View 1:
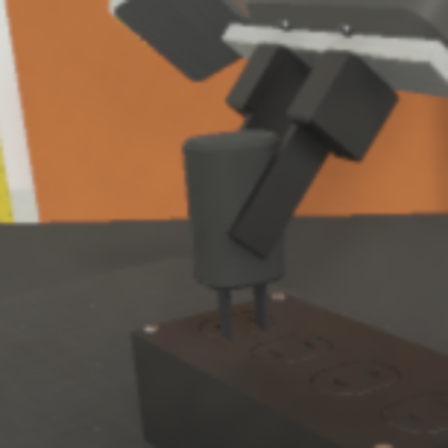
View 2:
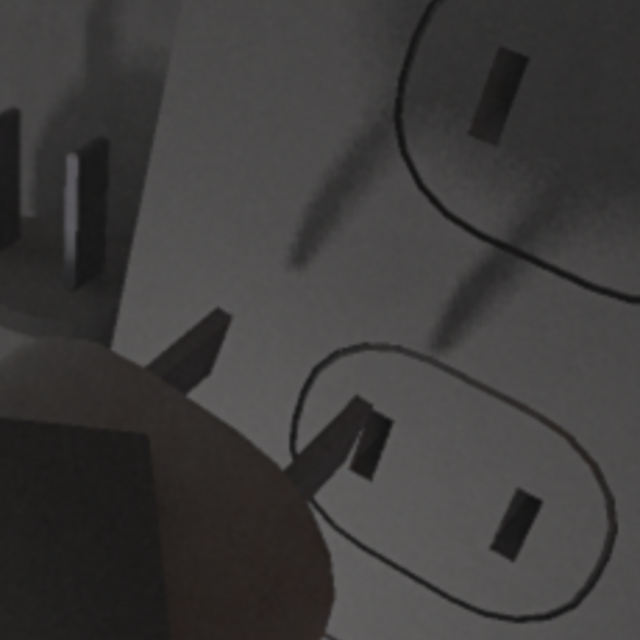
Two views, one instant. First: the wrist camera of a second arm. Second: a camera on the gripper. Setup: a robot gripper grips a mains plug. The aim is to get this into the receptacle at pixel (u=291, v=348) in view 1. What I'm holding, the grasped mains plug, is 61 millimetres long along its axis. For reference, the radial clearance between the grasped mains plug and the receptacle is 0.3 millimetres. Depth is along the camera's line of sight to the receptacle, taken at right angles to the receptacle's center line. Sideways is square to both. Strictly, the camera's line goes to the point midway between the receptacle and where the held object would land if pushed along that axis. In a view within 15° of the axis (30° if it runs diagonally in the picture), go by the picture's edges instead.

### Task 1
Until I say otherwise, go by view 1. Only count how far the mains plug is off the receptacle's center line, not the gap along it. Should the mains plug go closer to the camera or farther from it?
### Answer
Farther
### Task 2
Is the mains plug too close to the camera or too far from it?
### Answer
Too close
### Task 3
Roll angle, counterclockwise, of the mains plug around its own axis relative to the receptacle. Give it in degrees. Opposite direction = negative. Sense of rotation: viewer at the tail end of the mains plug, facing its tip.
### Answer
-5
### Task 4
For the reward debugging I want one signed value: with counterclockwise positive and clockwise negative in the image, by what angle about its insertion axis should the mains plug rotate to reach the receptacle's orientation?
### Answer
5°
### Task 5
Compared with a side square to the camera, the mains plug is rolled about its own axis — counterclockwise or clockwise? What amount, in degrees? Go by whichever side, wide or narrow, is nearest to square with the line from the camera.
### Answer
Unclear from this view: somewhere between 21 degrees counterclockwise and 52 degrees counterclockwise. I'd look again from closer, or from another side.
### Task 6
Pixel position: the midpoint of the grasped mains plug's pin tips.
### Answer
(245, 334)
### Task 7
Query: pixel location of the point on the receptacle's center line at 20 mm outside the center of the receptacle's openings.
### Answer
(288, 289)
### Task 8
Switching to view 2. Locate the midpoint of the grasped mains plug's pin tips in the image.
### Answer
(283, 381)
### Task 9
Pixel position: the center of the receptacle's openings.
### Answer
(441, 484)
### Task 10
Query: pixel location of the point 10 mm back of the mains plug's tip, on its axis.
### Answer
(217, 444)
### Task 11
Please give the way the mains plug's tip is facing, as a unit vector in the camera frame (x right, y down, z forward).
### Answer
[0.62, -0.43, 0.66]
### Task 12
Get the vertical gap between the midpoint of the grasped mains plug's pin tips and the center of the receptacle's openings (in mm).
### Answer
6.3
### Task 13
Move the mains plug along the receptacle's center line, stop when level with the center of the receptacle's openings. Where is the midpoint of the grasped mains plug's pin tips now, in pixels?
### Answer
(322, 344)
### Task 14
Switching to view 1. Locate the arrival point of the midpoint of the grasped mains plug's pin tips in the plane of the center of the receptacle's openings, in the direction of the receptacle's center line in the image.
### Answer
(246, 352)
